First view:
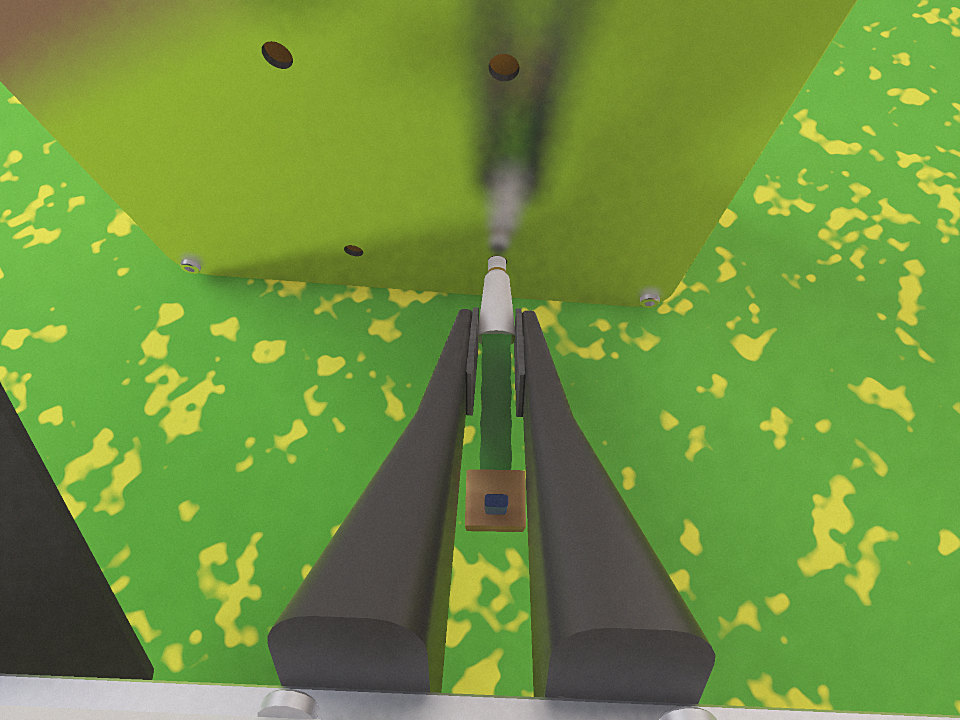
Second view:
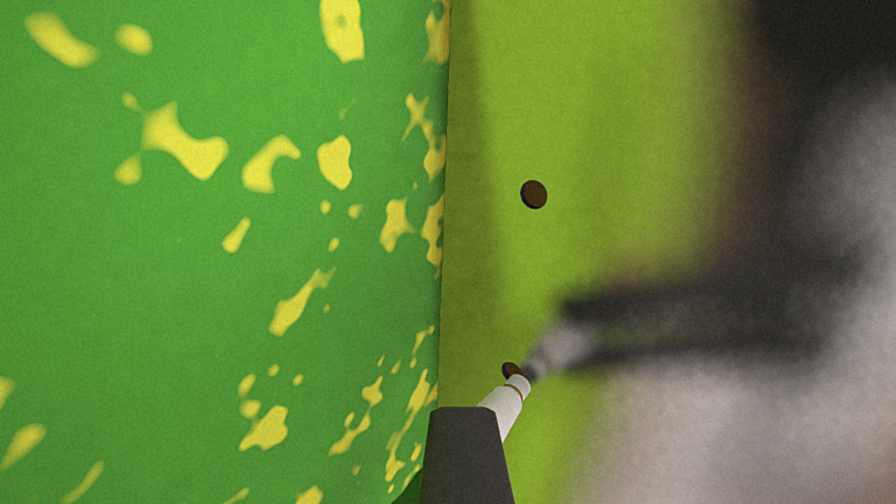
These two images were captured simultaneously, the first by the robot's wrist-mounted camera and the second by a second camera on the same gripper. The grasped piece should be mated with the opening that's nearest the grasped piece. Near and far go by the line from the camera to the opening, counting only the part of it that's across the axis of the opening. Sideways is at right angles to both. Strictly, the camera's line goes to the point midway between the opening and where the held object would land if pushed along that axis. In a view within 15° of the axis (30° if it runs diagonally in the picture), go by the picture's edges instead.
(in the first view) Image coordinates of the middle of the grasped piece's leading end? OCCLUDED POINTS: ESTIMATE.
(497, 261)
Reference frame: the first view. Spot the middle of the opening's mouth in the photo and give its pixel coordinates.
(497, 261)
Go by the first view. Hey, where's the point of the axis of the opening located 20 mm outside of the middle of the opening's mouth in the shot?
(490, 331)
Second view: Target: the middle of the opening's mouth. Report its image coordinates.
(512, 372)
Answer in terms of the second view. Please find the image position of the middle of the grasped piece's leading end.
(520, 383)
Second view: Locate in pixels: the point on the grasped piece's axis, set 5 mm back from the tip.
(507, 399)
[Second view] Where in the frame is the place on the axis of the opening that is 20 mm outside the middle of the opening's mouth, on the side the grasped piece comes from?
(454, 434)
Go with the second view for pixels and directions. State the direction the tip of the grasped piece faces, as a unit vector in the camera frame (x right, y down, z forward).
[0.58, -0.40, 0.71]
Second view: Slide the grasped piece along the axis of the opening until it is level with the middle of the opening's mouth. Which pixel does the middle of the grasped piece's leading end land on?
(524, 378)
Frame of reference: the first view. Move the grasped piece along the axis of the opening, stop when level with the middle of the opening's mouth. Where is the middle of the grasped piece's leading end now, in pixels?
(497, 254)
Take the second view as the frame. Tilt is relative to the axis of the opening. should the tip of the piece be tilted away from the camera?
yes
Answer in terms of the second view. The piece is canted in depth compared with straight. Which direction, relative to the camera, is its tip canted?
Toward the camera
